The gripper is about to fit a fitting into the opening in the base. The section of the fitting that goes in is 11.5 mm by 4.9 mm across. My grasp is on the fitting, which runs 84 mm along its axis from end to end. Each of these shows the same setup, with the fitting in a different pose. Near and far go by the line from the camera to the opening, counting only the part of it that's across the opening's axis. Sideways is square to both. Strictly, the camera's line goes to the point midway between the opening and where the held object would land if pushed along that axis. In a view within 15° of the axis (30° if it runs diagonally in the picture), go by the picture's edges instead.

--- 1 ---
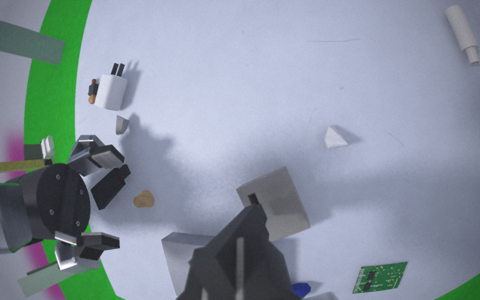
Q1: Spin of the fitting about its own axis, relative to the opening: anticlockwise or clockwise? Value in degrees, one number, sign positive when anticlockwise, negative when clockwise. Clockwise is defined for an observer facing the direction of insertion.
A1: -0.6
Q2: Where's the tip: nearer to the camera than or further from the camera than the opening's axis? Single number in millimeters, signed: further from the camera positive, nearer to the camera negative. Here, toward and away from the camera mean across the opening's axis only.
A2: 1.0
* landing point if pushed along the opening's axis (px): [262, 208]

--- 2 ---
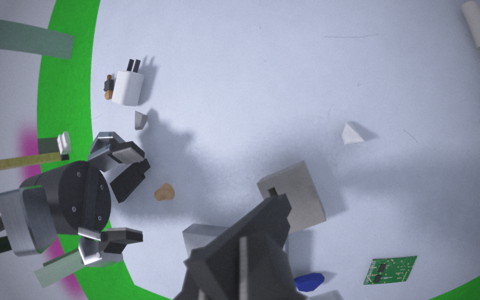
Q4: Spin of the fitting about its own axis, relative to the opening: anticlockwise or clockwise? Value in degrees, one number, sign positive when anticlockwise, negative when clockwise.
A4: 0.0
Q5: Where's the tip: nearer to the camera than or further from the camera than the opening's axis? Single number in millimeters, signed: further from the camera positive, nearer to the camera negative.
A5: -6.0
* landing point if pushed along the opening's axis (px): [288, 193]

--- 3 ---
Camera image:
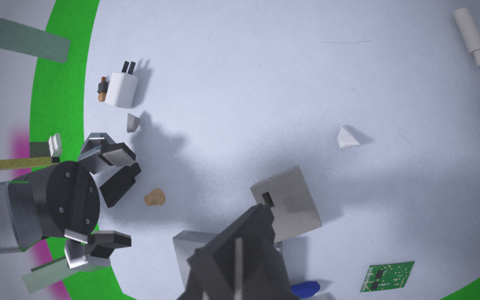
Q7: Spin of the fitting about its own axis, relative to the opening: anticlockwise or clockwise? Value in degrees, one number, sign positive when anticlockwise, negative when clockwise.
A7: -0.1
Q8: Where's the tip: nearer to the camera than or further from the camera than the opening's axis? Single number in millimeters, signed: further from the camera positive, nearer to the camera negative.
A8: 2.9
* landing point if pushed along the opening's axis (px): [270, 206]

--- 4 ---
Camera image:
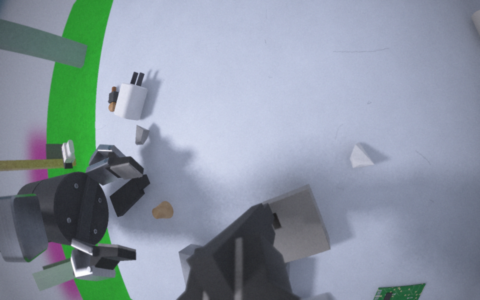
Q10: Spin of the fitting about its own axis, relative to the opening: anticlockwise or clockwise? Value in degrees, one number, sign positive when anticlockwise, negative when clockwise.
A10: 0.0
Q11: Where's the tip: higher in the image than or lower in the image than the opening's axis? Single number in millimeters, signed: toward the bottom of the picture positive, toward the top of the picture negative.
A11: -8.5
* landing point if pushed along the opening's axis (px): [269, 209]

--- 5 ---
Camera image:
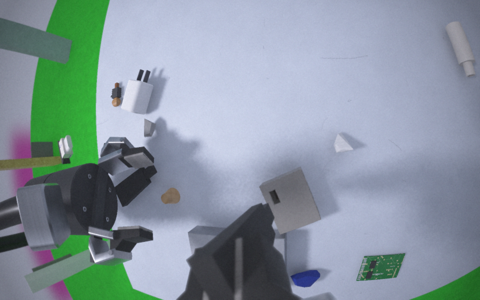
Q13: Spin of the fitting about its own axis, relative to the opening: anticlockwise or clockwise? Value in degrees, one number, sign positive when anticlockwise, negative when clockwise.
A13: 0.0
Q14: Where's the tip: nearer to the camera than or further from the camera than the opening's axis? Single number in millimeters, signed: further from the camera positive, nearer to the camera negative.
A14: 0.0
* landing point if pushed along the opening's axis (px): [274, 197]

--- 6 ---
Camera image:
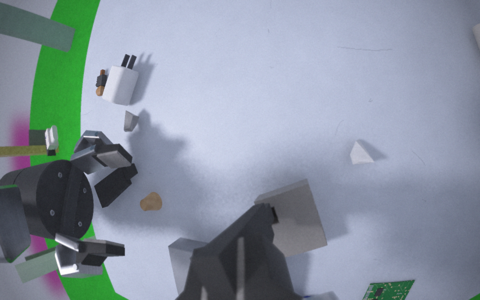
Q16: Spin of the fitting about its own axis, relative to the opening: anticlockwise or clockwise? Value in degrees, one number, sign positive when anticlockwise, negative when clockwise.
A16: -2.4
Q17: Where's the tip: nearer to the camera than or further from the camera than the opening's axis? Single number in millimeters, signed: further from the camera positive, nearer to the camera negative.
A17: -2.4
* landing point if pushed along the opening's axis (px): [268, 211]

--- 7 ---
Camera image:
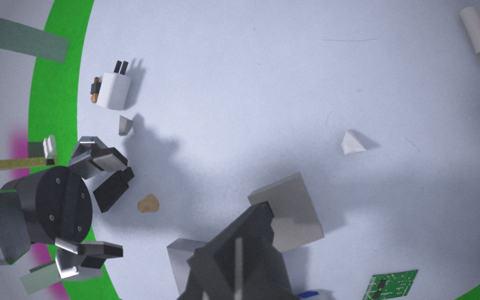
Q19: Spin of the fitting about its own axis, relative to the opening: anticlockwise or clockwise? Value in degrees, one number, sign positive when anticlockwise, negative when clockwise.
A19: 0.0
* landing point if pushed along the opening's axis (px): [266, 210]

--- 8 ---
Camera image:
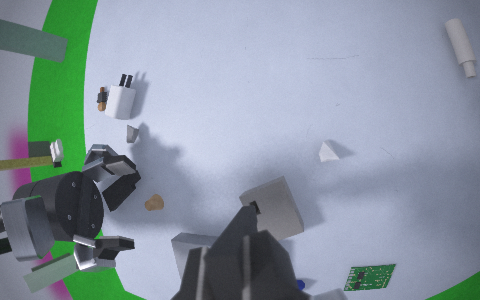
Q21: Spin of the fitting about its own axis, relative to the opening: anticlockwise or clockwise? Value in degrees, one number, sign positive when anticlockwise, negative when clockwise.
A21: -14.3
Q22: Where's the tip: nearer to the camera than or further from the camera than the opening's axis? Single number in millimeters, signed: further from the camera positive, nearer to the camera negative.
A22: -6.3
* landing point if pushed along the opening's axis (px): [259, 203]
